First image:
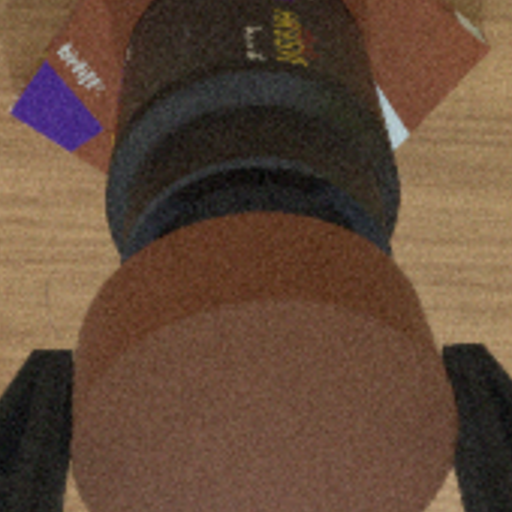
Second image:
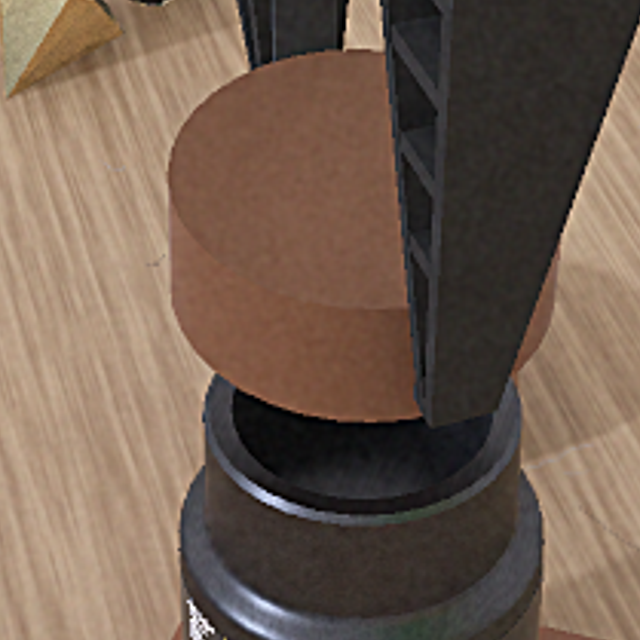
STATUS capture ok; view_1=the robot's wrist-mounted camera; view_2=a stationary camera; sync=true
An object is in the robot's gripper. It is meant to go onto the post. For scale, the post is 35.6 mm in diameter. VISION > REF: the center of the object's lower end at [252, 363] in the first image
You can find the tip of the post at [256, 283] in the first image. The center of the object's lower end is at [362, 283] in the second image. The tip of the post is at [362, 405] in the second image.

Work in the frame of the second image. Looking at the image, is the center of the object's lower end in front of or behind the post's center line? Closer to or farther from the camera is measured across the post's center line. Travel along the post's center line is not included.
Behind
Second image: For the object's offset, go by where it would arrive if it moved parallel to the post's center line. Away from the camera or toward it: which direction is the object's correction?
Toward the camera.
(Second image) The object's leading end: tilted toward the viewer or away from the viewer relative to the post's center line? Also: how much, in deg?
3 degrees away
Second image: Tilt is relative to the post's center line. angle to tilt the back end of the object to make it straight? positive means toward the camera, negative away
-3°
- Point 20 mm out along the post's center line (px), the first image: [262, 383]
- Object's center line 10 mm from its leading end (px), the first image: [260, 420]
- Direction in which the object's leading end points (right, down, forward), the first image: [-0.06, -0.65, 0.75]
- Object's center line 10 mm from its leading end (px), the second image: [365, 214]
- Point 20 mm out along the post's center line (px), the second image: [364, 265]
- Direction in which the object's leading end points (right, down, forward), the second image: [-0.03, 0.80, 0.59]
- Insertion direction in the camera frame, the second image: [-0.01, 0.84, 0.55]
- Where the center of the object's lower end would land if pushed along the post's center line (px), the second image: [361, 398]
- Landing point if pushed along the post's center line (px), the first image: [248, 282]
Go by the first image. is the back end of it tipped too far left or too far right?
right
